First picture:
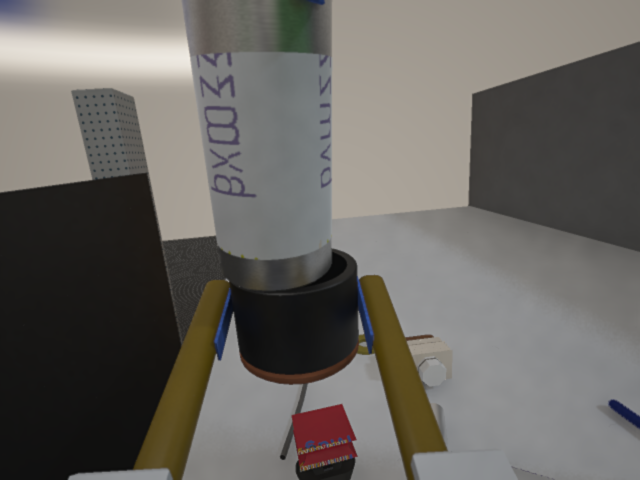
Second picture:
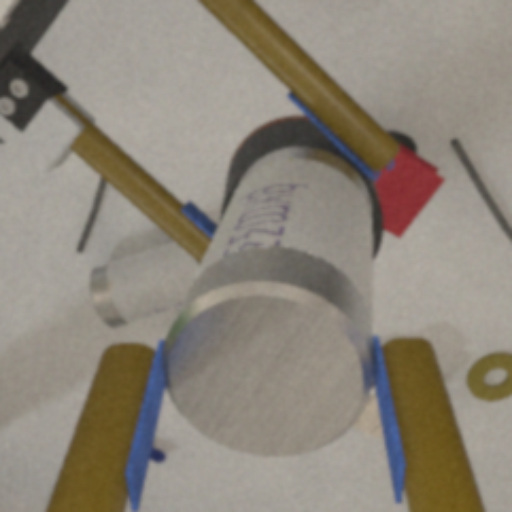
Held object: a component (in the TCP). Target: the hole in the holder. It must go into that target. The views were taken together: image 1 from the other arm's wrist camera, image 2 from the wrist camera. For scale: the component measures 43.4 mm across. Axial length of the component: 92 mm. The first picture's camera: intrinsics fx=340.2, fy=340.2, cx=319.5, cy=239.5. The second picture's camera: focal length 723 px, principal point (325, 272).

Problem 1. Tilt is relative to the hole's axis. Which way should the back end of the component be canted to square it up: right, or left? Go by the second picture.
It should be canted right.

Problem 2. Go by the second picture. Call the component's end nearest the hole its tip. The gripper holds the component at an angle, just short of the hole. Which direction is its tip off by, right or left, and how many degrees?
Right, 6 degrees

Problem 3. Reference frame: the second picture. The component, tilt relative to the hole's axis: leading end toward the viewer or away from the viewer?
away

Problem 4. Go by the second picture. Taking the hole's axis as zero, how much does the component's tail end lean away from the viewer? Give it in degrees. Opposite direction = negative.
-4

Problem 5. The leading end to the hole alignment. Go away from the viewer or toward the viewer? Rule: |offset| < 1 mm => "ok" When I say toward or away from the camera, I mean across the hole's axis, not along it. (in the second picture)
away
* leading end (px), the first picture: (277, 265)
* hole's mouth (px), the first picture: (293, 265)
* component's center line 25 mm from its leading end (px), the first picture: (273, 205)
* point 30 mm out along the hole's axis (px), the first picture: (287, 194)
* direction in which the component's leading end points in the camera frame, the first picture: [0.01, 0.91, 0.41]
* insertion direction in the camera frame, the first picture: [0.05, 0.95, 0.30]
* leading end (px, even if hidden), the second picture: (303, 211)
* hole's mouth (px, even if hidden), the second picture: (302, 230)
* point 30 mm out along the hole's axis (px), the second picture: (305, 277)
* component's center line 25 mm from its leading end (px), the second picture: (295, 244)
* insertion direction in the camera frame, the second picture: [-0.05, -0.50, 0.86]
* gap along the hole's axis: 3 mm
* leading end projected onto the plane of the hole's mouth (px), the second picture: (302, 208)
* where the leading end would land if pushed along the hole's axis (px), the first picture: (278, 271)
